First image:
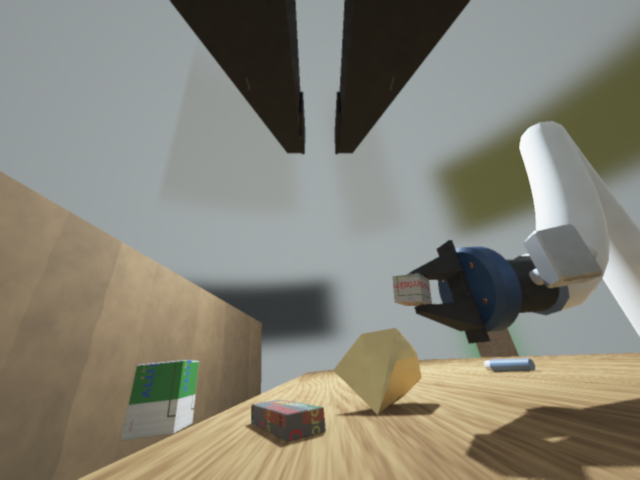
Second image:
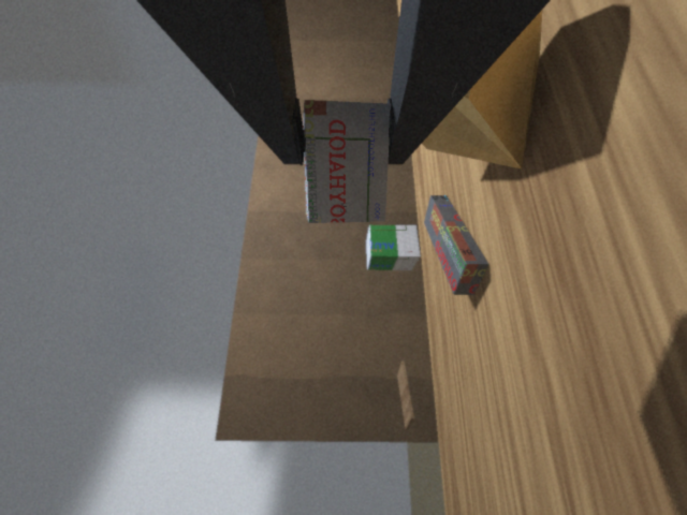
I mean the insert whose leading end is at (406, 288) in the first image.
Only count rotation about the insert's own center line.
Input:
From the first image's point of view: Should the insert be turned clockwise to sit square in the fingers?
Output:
no
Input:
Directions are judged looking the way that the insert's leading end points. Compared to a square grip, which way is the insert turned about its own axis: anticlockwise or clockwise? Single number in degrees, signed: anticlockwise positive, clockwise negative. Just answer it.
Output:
9
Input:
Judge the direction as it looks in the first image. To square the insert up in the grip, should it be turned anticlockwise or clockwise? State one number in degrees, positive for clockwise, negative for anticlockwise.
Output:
-9
